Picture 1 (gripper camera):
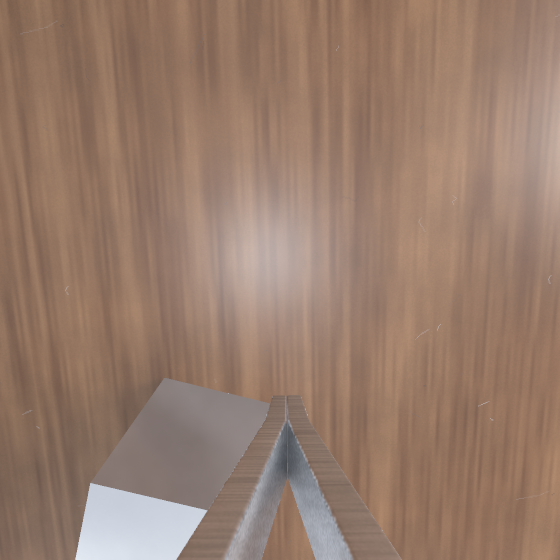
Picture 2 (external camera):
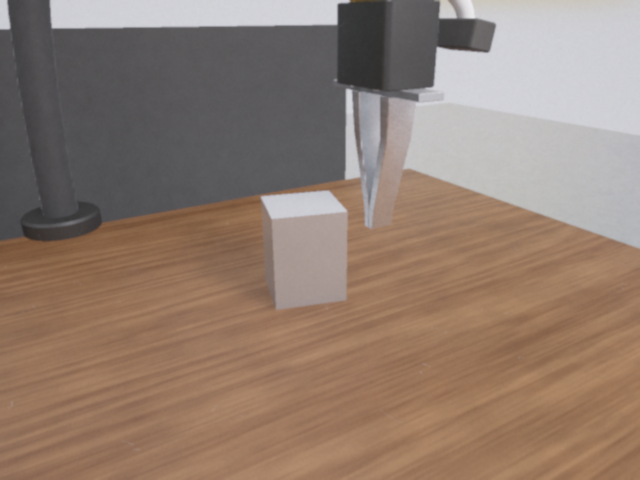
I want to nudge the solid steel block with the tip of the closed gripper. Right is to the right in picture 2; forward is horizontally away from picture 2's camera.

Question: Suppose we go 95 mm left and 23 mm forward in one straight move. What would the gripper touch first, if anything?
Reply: The solid steel block
